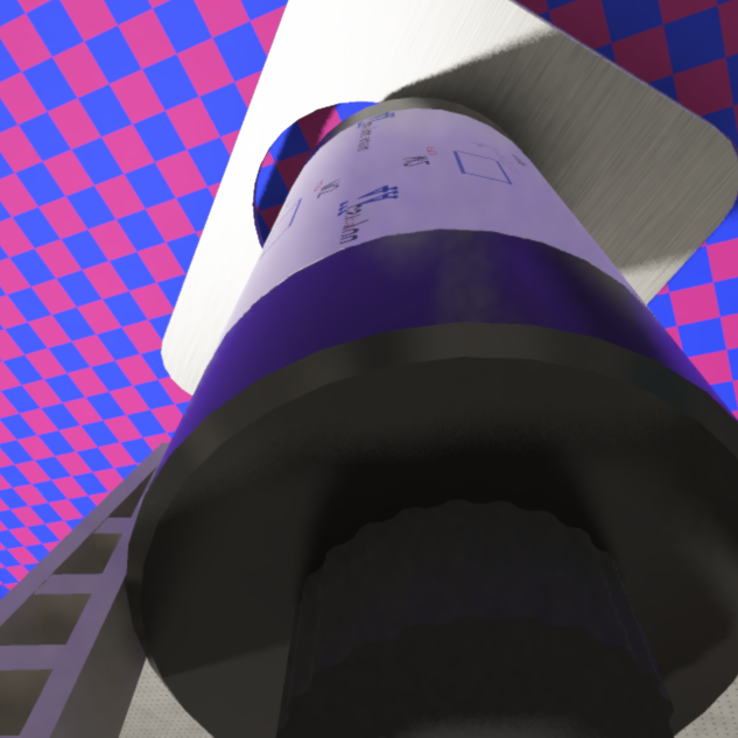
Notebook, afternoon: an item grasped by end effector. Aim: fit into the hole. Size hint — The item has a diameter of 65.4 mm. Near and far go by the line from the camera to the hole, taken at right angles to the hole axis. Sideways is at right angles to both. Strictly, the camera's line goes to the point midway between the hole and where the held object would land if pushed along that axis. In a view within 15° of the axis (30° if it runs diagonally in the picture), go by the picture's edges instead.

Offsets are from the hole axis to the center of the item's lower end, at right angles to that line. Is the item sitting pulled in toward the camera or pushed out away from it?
Pulled in toward the camera, 12.4 mm.
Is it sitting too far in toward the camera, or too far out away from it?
Too far in toward the camera
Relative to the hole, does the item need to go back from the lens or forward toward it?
Back from the lens, 12.4 mm.
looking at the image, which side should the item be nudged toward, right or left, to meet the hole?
left
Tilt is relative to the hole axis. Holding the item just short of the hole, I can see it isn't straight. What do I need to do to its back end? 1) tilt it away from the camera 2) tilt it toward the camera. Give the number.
1
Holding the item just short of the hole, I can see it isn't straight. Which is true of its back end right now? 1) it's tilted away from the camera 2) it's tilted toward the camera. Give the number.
2
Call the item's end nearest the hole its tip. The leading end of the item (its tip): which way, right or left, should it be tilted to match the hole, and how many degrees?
Right, 8°
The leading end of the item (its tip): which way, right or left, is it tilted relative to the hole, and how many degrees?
Left, 8°
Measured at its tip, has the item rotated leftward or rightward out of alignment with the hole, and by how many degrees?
Leftward, 8°
